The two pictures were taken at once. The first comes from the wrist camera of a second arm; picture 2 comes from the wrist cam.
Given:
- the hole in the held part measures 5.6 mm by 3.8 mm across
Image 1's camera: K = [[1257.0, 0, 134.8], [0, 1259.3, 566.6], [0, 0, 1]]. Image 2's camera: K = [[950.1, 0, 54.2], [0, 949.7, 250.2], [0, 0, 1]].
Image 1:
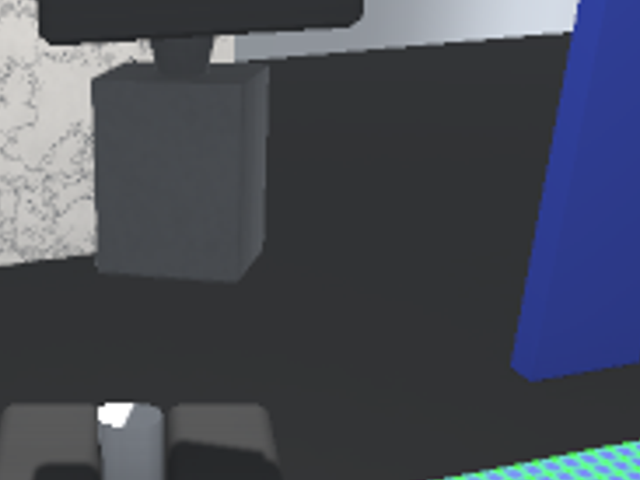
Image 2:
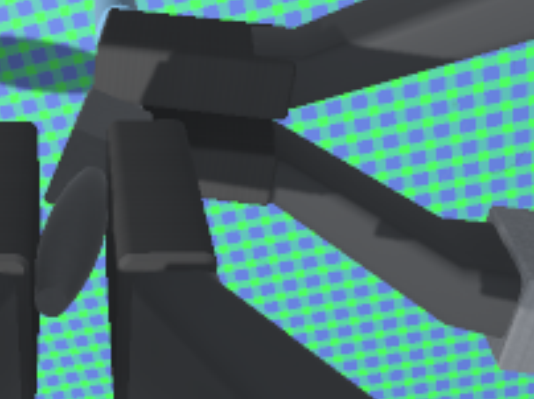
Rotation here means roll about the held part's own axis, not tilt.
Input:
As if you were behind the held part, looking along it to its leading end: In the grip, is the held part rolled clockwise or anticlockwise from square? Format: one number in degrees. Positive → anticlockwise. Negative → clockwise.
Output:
-21
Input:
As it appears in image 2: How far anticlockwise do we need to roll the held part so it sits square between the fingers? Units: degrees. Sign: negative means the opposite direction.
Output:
+21
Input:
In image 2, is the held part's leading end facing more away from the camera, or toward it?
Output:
Away
